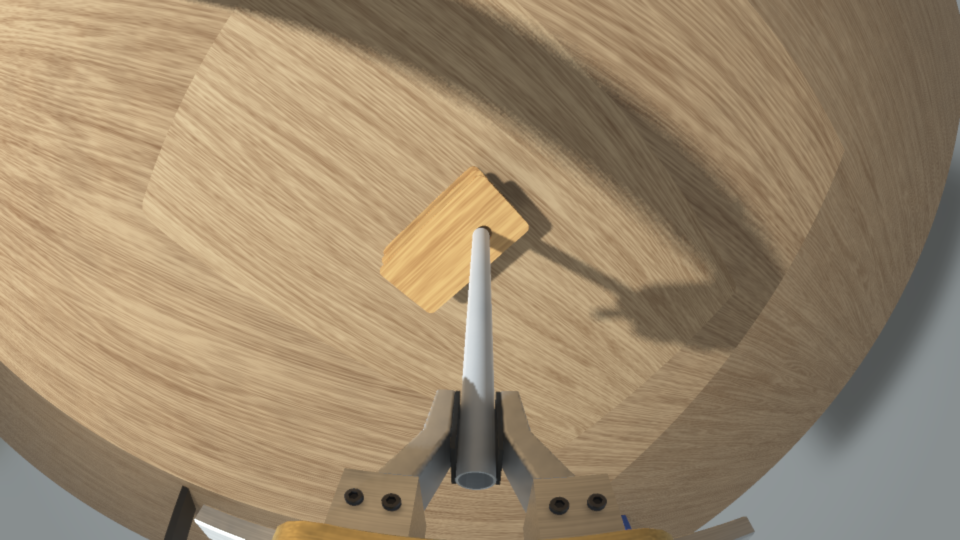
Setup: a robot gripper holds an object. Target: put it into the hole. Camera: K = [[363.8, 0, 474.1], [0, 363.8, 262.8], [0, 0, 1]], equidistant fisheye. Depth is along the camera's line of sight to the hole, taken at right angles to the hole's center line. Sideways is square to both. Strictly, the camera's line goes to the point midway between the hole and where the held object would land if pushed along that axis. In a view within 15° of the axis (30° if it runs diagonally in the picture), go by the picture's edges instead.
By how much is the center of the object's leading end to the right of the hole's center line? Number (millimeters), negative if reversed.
-2

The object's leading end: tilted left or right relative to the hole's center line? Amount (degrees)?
Right, 9 degrees

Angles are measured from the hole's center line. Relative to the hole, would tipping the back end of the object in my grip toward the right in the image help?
Yes

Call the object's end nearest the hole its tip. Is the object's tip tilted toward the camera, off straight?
No.

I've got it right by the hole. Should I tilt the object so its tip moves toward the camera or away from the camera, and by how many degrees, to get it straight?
Tip toward the camera, 4°
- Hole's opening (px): (483, 233)
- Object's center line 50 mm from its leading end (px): (480, 272)
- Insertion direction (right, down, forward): [-0.14, -0.44, 0.88]
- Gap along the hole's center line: 2 mm
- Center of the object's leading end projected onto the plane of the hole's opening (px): (480, 234)
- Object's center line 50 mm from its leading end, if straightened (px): (496, 272)
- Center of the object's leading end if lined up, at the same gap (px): (484, 235)
